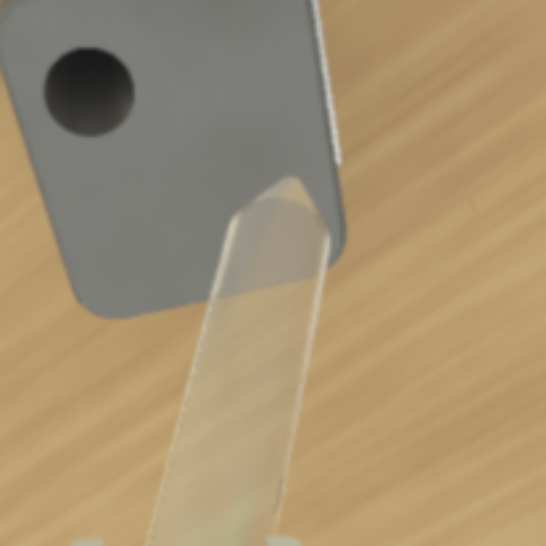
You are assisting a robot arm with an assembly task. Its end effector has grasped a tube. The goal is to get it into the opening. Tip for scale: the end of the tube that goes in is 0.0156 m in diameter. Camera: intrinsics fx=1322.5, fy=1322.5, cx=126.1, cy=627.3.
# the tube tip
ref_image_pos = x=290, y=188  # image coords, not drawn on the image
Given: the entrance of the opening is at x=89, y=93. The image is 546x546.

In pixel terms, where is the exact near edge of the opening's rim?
x=84, y=47
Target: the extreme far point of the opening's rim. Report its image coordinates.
x=94, y=136
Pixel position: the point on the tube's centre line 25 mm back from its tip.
x=267, y=287
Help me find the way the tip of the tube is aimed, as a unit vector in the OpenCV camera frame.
[0.21, -0.78, 0.59]
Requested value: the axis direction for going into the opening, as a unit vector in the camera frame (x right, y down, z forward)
[0.00, -0.72, 0.70]
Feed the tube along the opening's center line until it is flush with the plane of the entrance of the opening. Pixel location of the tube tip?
x=274, y=92
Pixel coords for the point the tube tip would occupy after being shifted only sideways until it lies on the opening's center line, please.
x=84, y=188
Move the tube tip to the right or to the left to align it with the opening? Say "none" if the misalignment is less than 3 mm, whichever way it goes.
left
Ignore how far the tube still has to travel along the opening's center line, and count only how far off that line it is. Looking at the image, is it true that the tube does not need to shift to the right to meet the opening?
Yes
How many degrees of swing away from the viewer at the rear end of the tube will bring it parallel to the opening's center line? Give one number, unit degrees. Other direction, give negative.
-6
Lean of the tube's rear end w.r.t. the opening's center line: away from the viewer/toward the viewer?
away
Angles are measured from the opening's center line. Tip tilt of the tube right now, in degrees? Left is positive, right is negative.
-12°
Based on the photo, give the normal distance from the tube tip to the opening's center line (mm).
32.7
